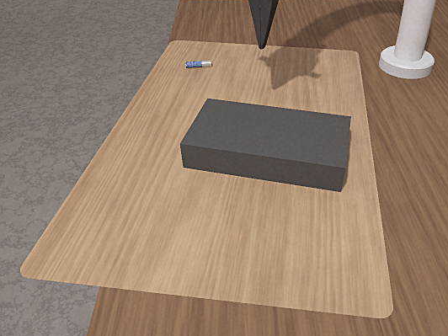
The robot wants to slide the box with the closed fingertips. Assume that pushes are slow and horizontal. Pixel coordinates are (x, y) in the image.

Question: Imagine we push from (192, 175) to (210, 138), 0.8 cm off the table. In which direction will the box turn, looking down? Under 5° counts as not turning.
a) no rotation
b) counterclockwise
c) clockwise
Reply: c
